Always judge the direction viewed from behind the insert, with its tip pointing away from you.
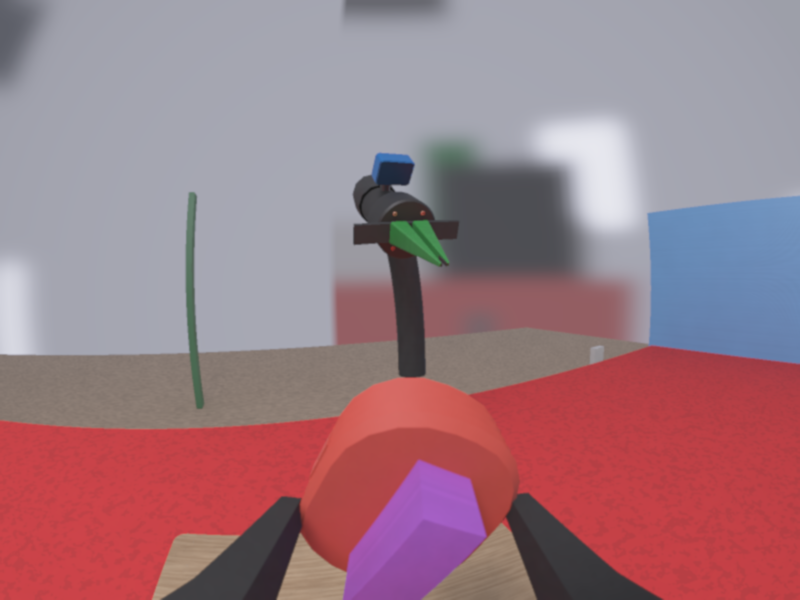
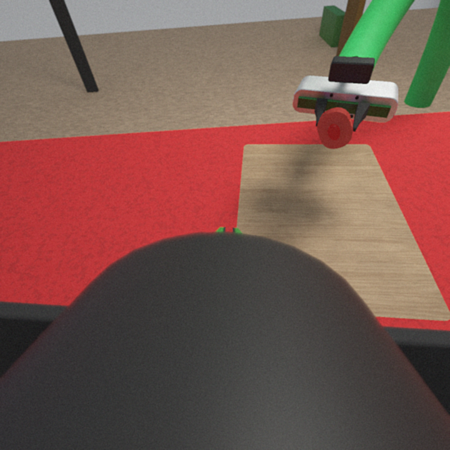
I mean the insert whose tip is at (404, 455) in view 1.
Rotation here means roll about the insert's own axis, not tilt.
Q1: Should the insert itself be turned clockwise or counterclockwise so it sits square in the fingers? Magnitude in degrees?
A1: 28° counterclockwise

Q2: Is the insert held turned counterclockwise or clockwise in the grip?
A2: clockwise

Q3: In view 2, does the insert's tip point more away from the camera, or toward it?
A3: toward
